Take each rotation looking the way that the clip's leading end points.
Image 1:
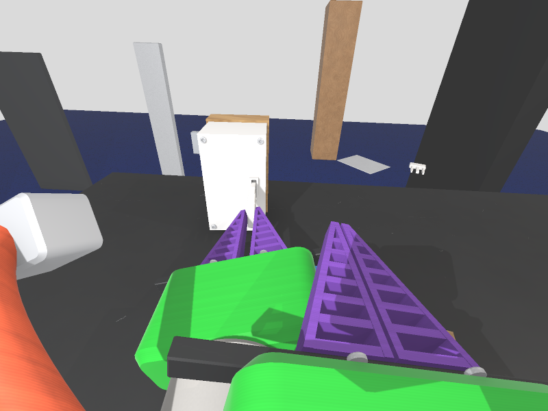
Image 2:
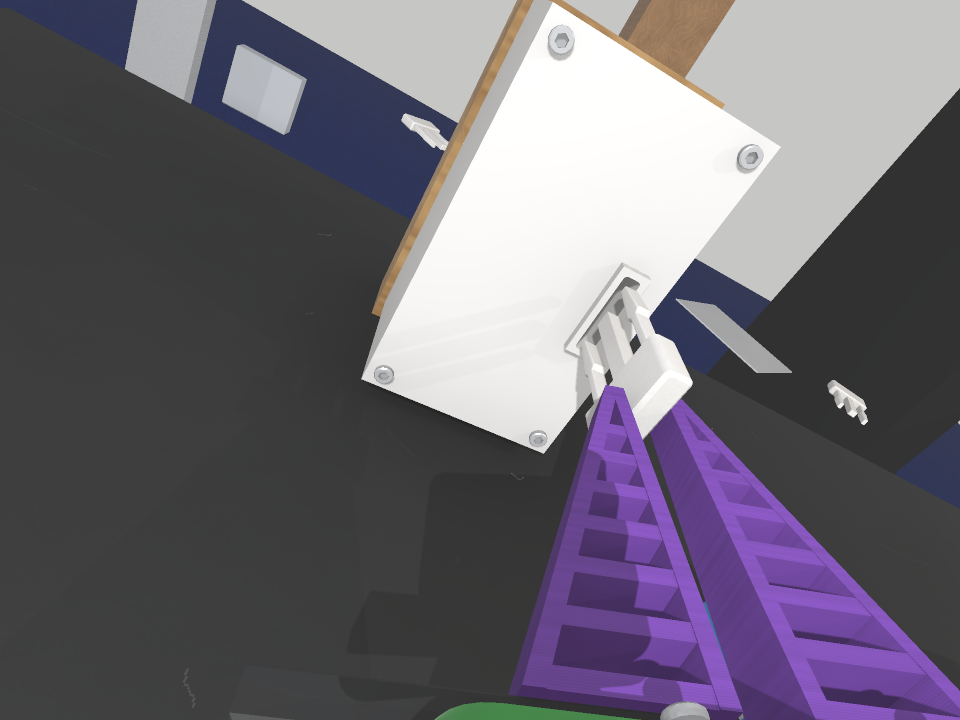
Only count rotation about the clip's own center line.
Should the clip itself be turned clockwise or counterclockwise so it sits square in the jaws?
Counterclockwise

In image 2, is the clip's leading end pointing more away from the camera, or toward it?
Away
